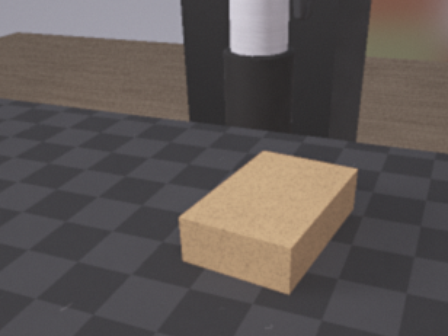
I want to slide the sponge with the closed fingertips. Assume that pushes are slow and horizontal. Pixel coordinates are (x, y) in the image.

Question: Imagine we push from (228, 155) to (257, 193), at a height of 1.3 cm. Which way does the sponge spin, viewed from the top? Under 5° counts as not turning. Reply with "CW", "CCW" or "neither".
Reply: CW
